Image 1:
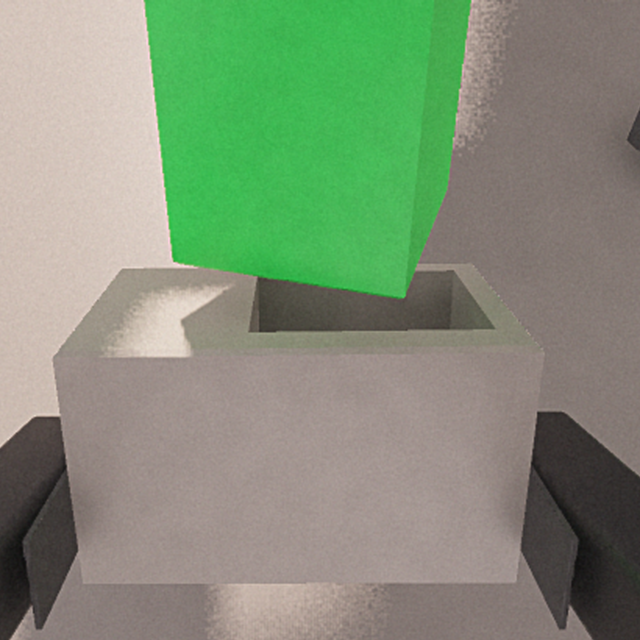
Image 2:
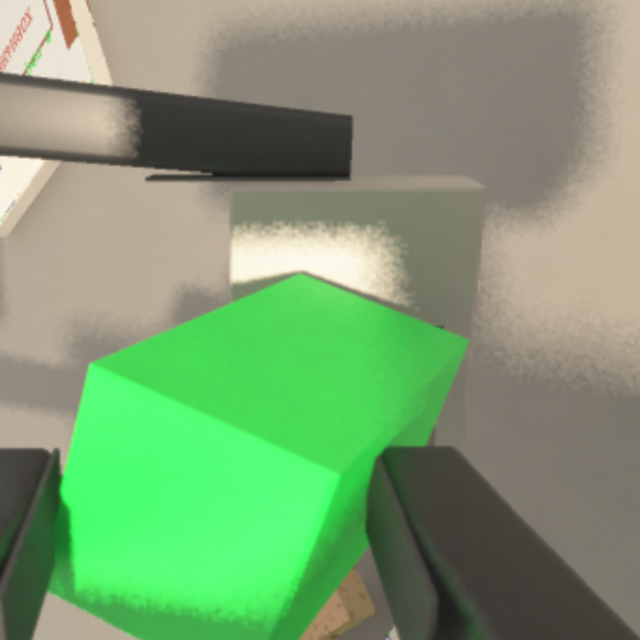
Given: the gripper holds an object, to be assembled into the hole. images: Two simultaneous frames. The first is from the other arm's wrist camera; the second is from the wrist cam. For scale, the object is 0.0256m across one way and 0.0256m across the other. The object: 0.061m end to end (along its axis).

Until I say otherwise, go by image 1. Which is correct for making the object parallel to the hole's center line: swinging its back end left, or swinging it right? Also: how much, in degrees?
1.3 deg left

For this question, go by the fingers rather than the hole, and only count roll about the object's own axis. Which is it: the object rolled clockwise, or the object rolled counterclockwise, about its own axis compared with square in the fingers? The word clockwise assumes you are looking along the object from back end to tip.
clockwise

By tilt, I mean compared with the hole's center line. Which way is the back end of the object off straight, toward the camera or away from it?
Toward the camera, by 17.0°.

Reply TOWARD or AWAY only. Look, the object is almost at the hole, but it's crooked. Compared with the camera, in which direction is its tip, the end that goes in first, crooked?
AWAY

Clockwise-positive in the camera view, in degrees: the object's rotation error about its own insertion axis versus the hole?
17.3°

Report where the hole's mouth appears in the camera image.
(362, 297)

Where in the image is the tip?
(317, 227)

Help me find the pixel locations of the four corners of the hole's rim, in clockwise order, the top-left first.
(257, 273), (453, 270), (496, 329), (248, 332)

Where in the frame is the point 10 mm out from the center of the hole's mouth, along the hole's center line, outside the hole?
(364, 212)

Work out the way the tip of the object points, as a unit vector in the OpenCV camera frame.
[0.02, 0.74, 0.68]

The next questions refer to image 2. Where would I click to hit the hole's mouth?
(350, 408)

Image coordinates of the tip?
(353, 387)

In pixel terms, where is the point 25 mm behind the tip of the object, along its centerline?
(296, 434)

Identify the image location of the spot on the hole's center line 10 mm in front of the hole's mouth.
(351, 426)

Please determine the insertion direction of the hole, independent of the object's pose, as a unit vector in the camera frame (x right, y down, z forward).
[0.13, -0.35, 0.93]

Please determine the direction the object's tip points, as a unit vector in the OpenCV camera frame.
[0.42, -0.33, 0.85]

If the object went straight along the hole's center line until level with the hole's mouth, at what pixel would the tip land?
(352, 374)

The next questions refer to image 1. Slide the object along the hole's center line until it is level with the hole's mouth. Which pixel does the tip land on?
(317, 298)

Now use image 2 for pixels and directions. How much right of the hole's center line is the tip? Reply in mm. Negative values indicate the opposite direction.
0
